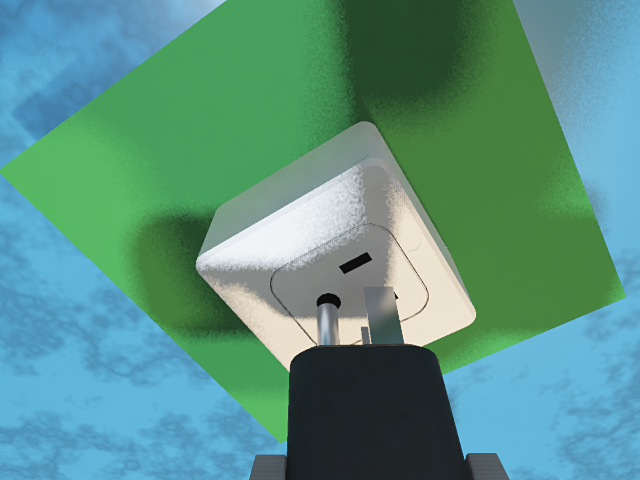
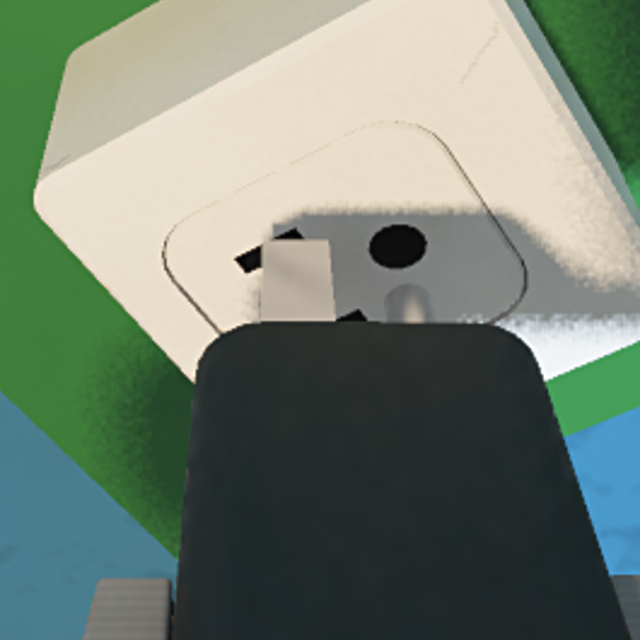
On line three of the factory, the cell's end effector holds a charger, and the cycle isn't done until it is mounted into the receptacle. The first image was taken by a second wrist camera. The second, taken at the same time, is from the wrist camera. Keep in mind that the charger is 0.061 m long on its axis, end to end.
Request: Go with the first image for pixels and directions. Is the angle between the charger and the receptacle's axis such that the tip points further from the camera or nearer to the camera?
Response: nearer
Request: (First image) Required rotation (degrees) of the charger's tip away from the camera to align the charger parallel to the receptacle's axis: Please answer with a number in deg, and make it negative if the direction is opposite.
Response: 8
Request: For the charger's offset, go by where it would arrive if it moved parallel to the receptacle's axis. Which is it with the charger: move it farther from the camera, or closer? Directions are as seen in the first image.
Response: Move it closer to the camera, 0.8 mm.
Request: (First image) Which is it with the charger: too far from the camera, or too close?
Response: Too far from the camera, 0.8 mm.
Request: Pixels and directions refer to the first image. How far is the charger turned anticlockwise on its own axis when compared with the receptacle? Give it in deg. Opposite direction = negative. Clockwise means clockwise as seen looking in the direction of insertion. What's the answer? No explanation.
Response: -32
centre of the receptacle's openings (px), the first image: x=350, y=292
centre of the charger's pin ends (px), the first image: x=353, y=308
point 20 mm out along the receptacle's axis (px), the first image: x=355, y=353
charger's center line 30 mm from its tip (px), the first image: x=366, y=432
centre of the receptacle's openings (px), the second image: x=346, y=271
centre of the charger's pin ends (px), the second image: x=347, y=301
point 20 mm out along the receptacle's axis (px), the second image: x=364, y=425
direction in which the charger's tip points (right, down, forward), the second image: [0.01, -0.40, 0.92]
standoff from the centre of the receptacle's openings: 5.2 mm
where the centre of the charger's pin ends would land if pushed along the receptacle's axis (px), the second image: x=343, y=265
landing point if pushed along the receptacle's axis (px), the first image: x=351, y=294
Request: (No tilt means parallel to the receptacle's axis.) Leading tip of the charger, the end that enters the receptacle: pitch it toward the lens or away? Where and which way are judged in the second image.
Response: Toward the lens
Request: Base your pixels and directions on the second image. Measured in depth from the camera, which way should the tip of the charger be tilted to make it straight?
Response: Toward the camera
